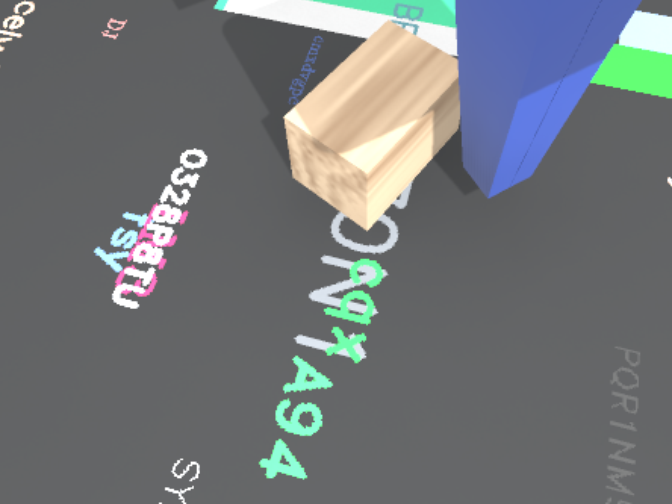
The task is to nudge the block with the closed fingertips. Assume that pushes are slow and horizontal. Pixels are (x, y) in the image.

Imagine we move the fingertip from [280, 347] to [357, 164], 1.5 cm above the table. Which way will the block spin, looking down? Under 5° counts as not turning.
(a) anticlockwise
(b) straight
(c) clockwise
b
